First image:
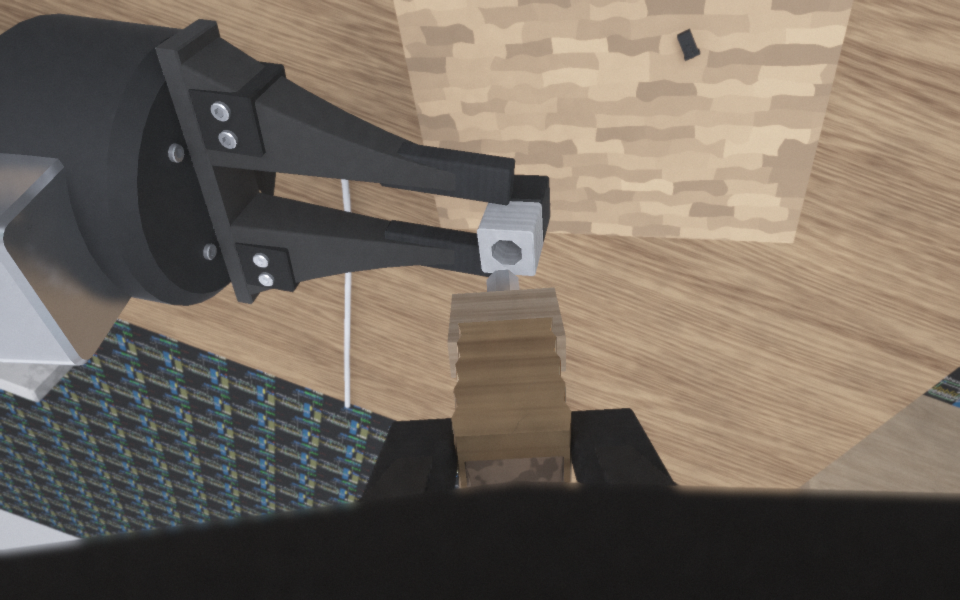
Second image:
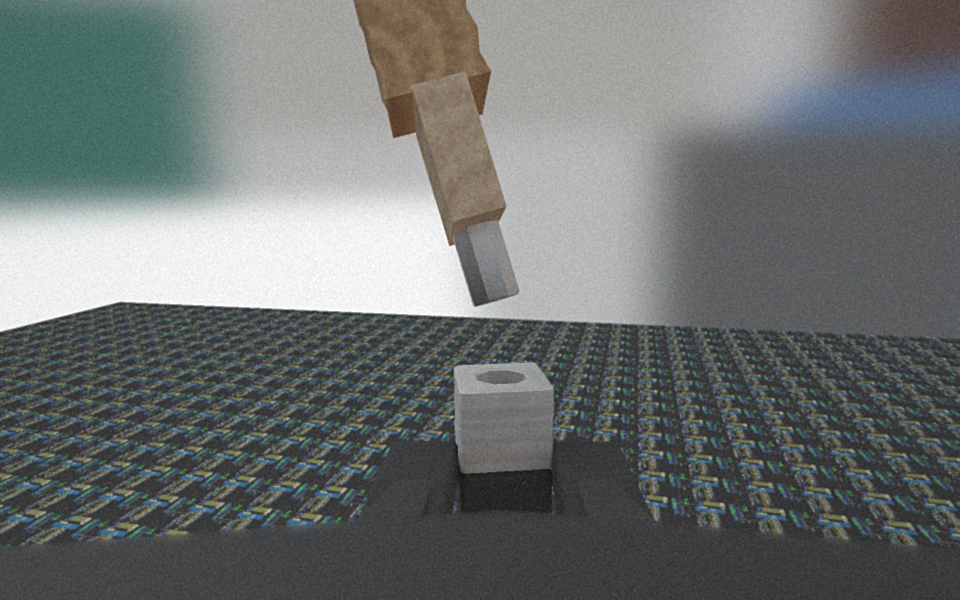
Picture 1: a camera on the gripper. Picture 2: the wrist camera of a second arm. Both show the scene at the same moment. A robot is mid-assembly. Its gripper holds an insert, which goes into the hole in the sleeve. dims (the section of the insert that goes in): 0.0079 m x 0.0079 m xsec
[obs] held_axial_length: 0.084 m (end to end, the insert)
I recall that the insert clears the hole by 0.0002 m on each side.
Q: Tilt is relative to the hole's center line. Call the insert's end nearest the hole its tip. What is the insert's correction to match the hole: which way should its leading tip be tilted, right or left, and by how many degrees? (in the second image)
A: Left, 16 degrees
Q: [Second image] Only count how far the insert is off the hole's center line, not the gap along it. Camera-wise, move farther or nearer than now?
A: Nearer
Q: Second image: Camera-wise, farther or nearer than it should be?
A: Farther
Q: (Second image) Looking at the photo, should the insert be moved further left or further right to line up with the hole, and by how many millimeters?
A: Further right, 0.7 mm
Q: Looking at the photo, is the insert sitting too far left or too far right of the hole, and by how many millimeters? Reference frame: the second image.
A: Too far left, 0.7 mm
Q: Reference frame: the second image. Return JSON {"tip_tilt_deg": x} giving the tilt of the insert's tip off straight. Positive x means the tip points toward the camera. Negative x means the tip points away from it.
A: {"tip_tilt_deg": 13}
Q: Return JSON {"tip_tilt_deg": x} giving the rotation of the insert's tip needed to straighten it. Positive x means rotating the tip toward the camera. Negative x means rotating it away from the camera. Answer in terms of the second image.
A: {"tip_tilt_deg": -13}
